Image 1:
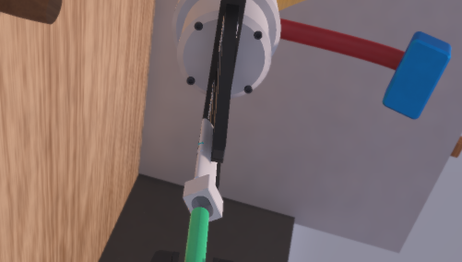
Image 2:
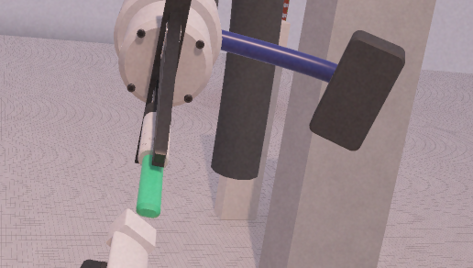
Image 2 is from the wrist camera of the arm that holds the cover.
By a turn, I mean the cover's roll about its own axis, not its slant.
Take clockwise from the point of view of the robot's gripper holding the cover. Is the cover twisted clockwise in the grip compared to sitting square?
Yes
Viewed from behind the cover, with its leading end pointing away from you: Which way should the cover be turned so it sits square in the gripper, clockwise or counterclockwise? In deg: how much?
Counterclockwise, 31.1°
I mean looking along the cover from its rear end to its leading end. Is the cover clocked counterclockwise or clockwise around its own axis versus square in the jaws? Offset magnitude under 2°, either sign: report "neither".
Clockwise
